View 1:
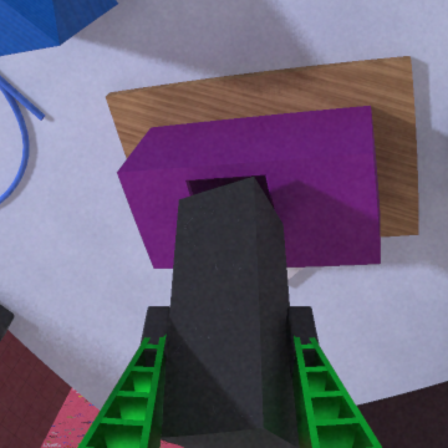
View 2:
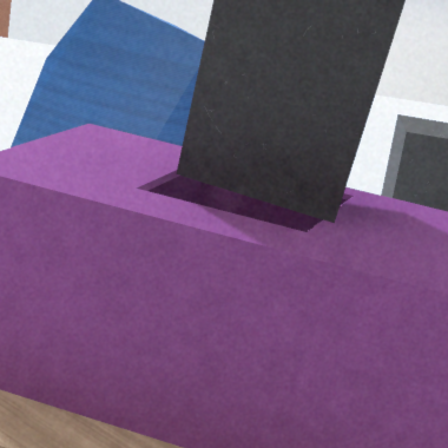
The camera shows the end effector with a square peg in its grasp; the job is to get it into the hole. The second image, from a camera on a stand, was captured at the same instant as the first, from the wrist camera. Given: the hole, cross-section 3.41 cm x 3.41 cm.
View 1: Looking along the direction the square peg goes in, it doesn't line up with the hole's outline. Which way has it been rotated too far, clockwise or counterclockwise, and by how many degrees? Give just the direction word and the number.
counterclockwise 10

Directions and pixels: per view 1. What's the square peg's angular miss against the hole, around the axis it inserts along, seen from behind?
10 degrees counterclockwise

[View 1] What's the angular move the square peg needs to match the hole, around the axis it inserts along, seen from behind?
10 degrees clockwise

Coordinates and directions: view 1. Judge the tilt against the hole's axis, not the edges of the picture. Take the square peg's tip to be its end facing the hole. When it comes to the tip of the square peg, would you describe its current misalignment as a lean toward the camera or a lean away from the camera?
Toward

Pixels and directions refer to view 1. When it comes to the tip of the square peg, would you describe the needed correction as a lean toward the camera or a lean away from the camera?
Away

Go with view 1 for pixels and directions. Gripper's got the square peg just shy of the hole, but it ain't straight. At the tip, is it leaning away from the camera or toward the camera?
Toward

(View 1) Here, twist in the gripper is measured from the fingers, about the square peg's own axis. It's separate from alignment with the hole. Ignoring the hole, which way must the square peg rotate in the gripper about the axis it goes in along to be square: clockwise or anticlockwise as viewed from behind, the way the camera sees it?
clockwise

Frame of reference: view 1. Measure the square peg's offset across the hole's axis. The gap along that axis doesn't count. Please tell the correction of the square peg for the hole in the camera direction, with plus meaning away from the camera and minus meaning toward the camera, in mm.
+5.2 mm

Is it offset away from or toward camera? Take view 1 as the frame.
Toward

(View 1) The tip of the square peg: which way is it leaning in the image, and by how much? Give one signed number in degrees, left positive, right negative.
16°

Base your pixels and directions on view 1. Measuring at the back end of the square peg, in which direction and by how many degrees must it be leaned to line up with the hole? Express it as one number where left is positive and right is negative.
+16°

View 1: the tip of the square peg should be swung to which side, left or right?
right
